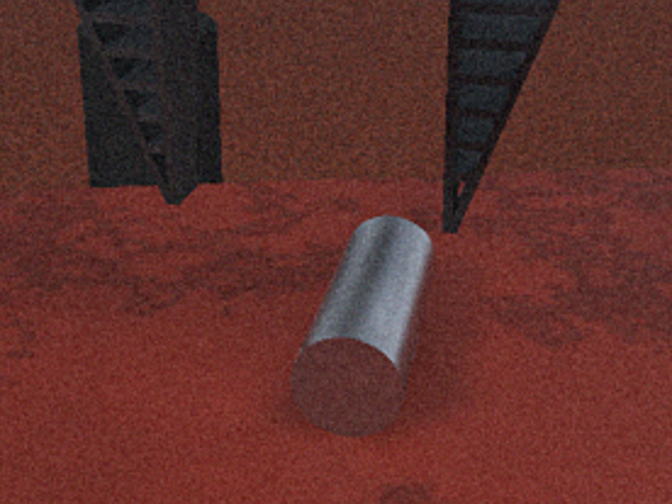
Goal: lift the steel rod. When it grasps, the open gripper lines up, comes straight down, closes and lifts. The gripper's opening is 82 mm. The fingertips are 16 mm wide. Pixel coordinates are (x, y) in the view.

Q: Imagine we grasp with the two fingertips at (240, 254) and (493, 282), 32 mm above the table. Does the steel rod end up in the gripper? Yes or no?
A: No
